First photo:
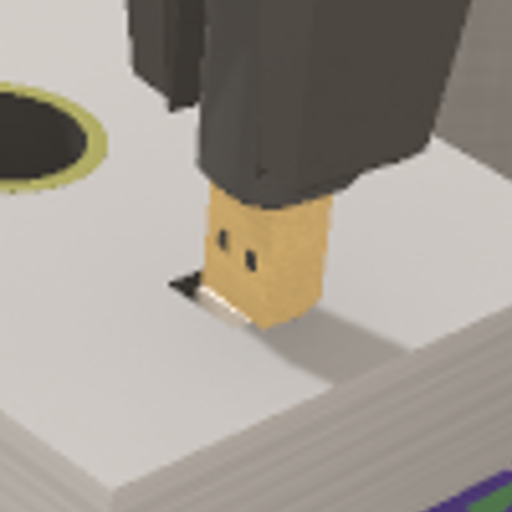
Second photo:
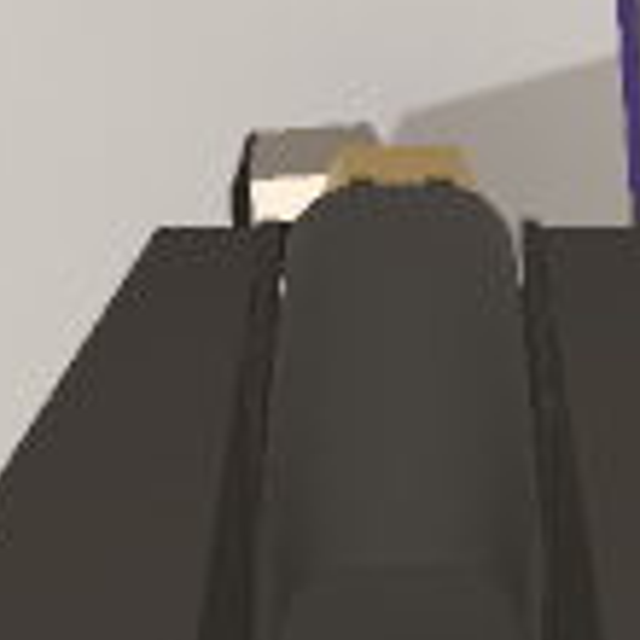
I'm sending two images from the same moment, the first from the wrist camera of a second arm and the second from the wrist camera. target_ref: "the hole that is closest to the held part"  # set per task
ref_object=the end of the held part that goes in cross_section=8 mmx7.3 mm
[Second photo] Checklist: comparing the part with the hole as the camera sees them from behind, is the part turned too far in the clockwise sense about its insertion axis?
Yes
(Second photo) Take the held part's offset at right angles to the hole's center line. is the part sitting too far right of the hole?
yes
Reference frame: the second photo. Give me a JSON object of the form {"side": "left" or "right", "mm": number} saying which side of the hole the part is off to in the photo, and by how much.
{"side": "right", "mm": 4.1}
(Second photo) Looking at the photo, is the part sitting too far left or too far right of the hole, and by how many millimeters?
Too far right, 4.1 mm
